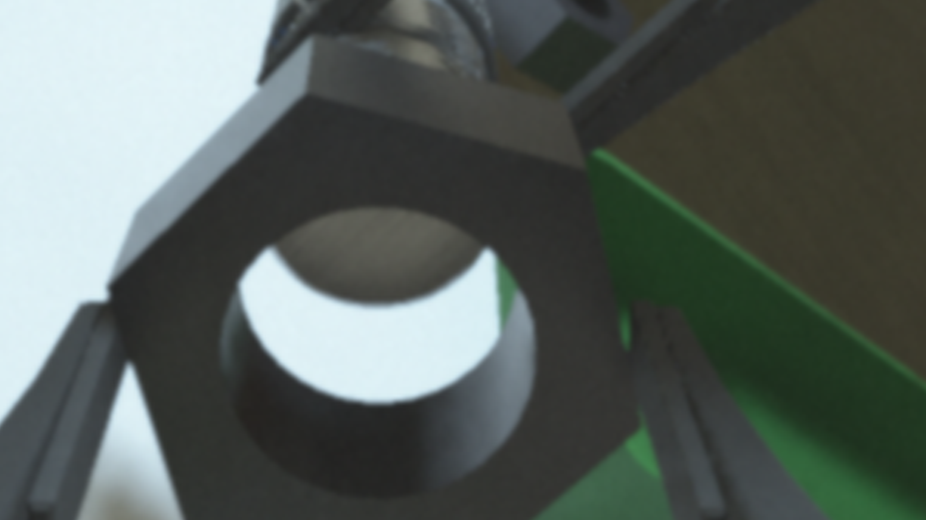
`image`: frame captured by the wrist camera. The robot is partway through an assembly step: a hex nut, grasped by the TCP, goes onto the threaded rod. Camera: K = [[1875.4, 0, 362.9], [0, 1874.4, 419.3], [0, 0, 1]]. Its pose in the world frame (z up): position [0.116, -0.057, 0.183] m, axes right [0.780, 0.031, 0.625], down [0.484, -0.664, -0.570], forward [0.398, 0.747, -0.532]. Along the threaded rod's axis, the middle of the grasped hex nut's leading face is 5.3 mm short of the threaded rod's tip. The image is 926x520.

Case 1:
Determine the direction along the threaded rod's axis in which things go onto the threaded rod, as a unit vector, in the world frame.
[0.18, 0.95, -0.25]
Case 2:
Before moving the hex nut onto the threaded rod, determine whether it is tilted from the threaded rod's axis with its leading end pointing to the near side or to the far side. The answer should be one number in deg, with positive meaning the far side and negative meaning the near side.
0
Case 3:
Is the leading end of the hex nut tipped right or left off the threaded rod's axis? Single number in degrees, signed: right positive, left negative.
0
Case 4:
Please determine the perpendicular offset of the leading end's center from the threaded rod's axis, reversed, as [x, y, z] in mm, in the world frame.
[-3.6, 1.7, 4.1]
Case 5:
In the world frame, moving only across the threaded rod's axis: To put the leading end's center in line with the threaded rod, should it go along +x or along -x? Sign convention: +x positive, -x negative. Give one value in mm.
-3.6
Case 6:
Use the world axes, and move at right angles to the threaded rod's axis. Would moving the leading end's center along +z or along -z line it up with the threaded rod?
+z
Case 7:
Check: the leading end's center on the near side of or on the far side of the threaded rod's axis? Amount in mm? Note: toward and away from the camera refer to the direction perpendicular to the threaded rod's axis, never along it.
5.8 mm to the far side
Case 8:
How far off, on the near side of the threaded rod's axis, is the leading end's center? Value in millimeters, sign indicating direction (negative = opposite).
-5.8
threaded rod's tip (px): (377, 193)
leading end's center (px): (378, 272)
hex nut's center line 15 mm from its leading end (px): (378, 334)
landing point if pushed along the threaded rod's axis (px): (378, 253)
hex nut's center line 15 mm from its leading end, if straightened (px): (378, 334)
